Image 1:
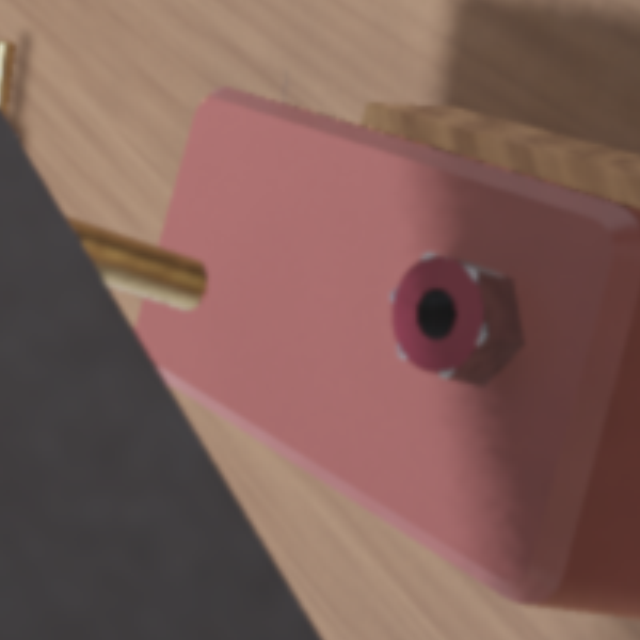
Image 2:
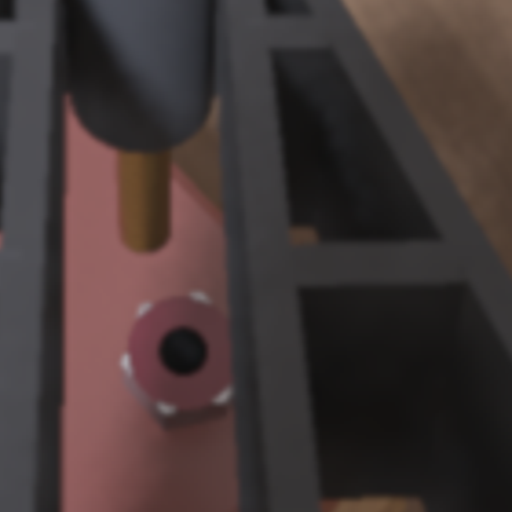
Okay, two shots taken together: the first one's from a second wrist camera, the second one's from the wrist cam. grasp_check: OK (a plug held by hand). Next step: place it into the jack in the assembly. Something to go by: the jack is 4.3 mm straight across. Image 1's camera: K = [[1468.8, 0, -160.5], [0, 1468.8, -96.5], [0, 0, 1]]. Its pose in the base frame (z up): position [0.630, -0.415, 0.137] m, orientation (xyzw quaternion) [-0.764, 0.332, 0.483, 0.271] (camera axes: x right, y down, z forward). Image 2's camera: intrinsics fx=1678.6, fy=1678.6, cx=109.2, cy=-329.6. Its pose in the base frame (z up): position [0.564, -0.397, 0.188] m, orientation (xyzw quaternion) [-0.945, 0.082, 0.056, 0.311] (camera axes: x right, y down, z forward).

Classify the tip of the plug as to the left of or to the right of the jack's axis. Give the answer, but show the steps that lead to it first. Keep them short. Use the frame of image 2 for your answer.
Tip at (145, 234), jack at (183, 351)
Gap along the axis ≈ 22.7 mm
Pushed straight in, it lands at (146, 351)
Its miss has a component of 36.9 px left
Scale that way ≈ 11.88 px/mm
Offset = 36.9 / 11.88 = 3.1 mm
Final answer: left
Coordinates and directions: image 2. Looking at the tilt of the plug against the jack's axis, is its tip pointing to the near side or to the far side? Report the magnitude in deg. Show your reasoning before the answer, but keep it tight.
Tip at (145, 234)
20 mm back along its center line: (141, 72)
If it were straight, that would be at (143, 102)
The difference has a component of 30.6 px to the far side
At about 13.65 px/mm, that's 30.6 / 13.65 = 2.2 mm
Its rear end leans asin(2.2 / 20) = 6° that way, so its tip points to the near side
Final answer: near side, 6°
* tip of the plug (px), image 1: (197, 286)
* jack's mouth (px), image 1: (436, 314)
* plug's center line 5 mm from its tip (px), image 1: (144, 269)
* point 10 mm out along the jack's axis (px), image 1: (345, 293)
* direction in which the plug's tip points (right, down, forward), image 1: [0.89, 0.34, 0.30]
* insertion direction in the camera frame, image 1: [0.88, 0.27, 0.39]
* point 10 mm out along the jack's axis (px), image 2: (184, 303)
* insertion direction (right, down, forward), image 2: [0.02, 0.68, 0.73]
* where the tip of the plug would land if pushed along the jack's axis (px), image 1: (410, 332)
